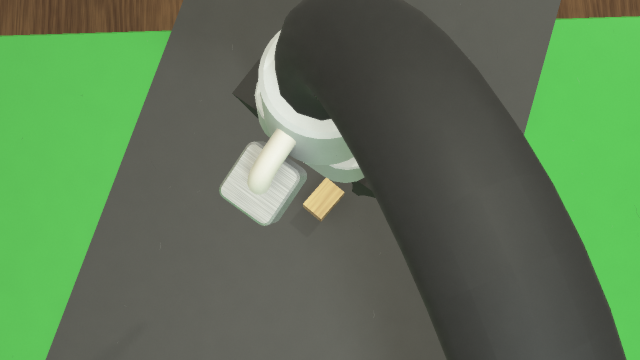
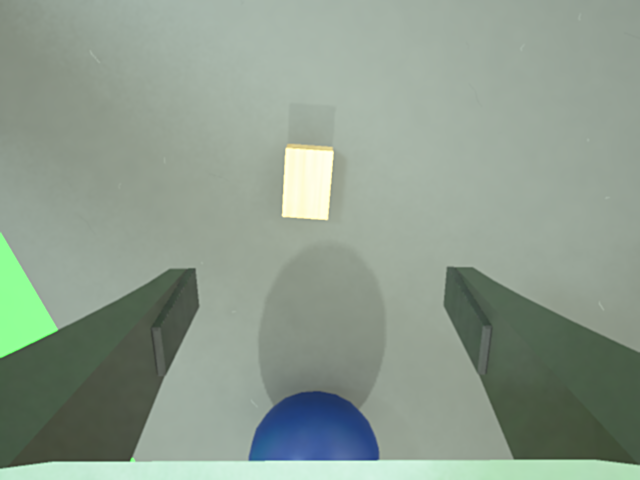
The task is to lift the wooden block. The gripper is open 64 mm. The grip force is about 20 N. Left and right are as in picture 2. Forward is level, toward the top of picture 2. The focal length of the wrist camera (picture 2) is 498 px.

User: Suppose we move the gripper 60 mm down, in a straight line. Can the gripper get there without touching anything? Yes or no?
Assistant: Yes
